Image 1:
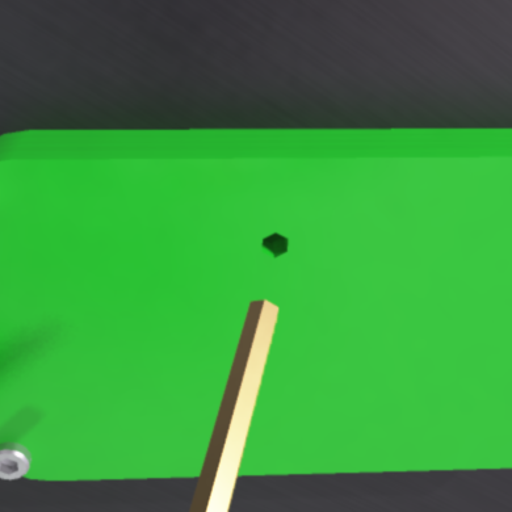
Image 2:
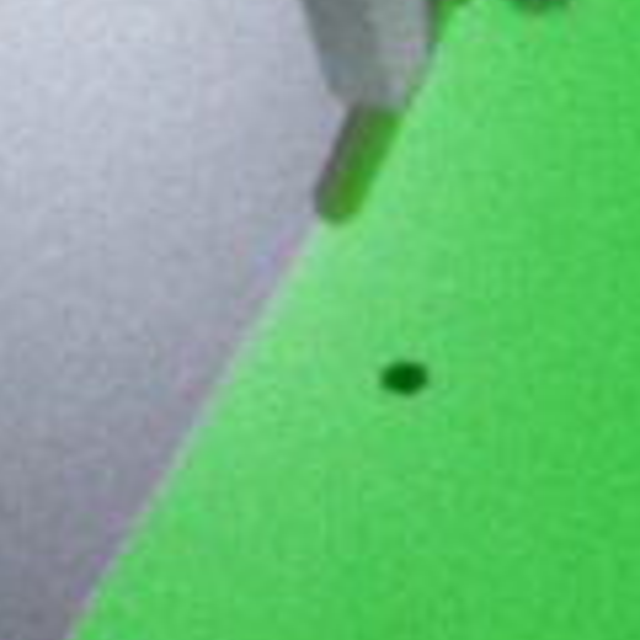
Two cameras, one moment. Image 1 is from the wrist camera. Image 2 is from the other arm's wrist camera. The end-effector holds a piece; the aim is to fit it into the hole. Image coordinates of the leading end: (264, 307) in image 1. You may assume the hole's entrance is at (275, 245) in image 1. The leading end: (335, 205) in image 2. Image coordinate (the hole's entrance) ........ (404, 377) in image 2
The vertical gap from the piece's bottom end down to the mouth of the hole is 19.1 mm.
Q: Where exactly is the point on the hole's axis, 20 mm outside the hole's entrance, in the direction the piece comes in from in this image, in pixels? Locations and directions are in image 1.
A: (296, 334)

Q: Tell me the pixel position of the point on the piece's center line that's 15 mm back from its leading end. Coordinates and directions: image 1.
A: (229, 437)

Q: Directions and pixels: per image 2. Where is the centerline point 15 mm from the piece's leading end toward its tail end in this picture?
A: (376, 112)

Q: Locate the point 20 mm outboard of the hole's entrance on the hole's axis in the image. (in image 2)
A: (393, 174)

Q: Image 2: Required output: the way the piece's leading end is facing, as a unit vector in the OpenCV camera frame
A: [-0.17, 0.44, 0.88]

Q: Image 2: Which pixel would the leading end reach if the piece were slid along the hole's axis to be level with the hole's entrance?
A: (348, 400)

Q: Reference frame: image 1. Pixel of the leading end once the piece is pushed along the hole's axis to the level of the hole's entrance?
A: (250, 225)

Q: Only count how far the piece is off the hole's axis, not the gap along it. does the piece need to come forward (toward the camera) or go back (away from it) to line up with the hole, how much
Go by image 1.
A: back, 4 mm

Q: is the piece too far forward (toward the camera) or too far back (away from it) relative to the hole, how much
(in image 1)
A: too far forward, 4 mm

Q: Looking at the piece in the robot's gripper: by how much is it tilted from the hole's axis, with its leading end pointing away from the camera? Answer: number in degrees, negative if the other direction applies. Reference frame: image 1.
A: -18

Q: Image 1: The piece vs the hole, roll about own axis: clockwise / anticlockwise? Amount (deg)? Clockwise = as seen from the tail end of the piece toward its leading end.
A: clockwise, 2°

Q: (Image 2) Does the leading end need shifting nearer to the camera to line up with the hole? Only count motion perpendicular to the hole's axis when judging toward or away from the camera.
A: no

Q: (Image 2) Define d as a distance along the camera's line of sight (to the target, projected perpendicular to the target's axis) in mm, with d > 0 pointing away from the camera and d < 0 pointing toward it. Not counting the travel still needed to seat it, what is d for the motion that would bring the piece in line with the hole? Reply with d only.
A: 2
